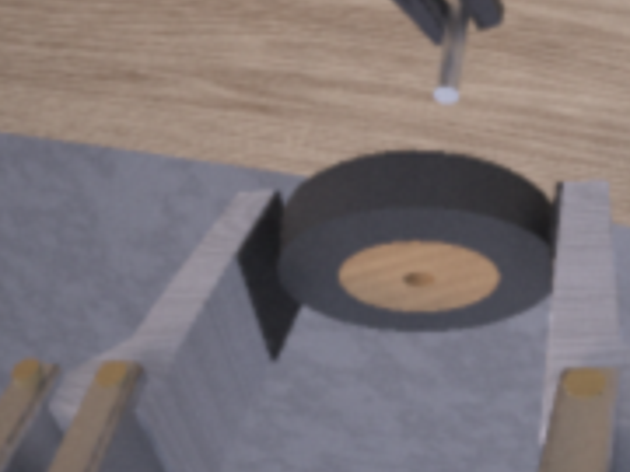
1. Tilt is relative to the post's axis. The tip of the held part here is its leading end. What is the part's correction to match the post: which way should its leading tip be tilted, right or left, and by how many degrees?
Right, 6 degrees
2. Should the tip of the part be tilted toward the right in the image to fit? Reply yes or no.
yes
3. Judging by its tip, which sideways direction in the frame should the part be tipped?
Right
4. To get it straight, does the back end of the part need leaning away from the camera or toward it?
Toward the camera
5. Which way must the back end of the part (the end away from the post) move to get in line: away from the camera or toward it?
Toward it
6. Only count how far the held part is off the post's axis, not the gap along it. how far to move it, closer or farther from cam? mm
closer, 5.2 mm
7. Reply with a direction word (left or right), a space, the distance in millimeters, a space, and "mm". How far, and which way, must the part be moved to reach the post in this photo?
right 1.3 mm
